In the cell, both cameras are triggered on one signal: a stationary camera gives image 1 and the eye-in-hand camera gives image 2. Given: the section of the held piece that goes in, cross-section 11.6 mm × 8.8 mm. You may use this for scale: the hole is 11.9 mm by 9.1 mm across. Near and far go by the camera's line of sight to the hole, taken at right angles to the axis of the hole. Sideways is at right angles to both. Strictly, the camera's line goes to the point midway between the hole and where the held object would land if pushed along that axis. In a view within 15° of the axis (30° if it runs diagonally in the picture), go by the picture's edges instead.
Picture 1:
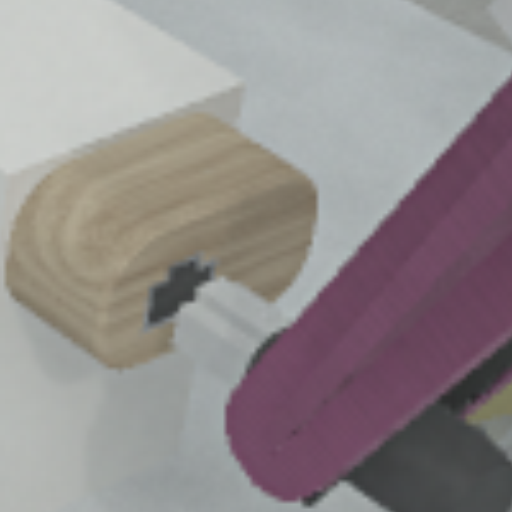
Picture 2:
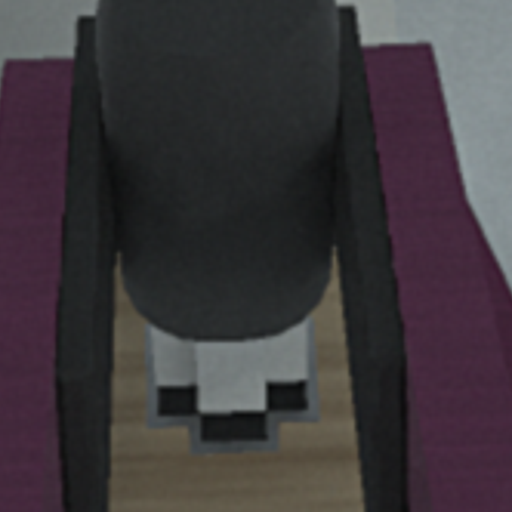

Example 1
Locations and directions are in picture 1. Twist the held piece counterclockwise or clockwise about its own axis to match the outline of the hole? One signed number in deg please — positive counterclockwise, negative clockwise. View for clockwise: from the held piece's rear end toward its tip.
0

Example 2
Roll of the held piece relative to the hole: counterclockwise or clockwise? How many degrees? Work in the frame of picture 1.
0°
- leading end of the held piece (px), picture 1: (203, 312)
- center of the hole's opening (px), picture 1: (179, 295)
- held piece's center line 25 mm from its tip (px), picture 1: (332, 401)
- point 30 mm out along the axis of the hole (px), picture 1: (332, 401)
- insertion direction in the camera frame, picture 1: [-0.55, -0.48, 0.68]
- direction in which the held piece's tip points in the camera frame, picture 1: [-0.55, -0.48, 0.68]
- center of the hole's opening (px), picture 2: (231, 371)
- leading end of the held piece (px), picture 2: (229, 343)
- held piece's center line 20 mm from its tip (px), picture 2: (224, 218)
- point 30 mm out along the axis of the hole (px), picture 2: (223, 184)
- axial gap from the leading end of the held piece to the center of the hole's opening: 5 mm
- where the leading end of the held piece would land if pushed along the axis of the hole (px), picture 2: (230, 371)
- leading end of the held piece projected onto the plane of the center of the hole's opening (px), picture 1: (179, 295)
